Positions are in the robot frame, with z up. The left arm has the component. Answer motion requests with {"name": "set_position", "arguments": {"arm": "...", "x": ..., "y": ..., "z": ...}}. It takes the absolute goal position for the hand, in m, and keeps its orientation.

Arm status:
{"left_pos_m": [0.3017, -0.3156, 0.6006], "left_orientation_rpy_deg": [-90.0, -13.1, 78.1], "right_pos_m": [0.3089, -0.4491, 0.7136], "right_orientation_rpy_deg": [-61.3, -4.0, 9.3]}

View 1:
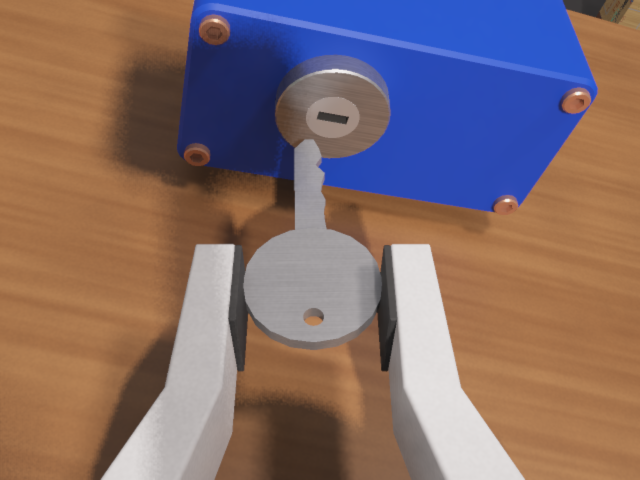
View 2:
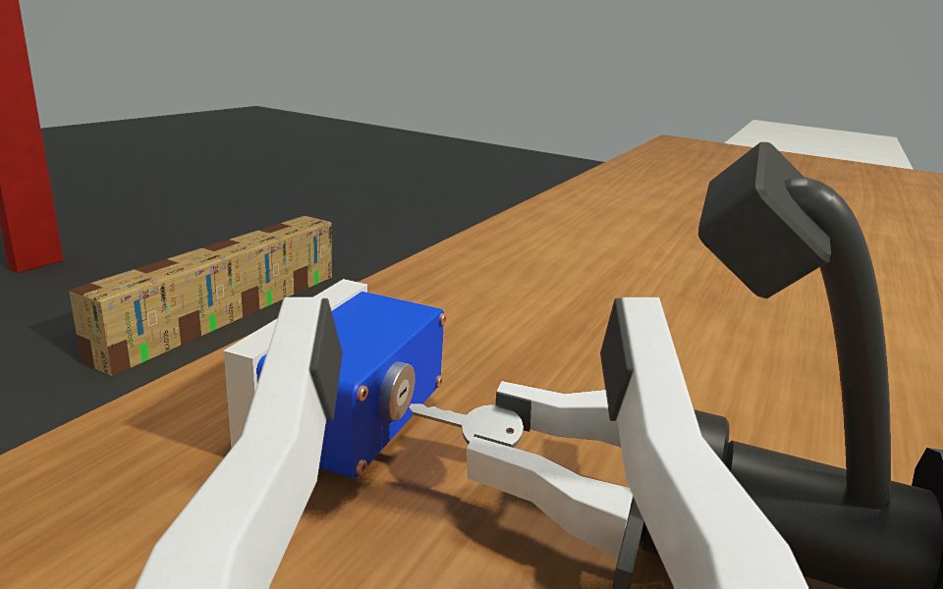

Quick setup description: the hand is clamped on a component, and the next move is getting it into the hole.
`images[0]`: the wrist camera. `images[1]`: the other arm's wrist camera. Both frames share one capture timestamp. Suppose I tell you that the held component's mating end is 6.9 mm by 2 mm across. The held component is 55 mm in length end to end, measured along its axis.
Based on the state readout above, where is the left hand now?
[0.3017, -0.3156, 0.6006]
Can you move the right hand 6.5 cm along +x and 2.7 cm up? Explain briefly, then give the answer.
Now at [0.3089, -0.4491, 0.7136]
Move by [0.0650, 0.0000, 0.0270]
x: 0.3089 + 0.0650 = 0.3739
y: -0.4491 + 0.0000 = -0.4491
z: 0.7136 + 0.0270 = 0.7406
Answer: {"name": "set_position", "arguments": {"arm": "right", "x": 0.3739, "y": -0.4491, "z": 0.7406}}
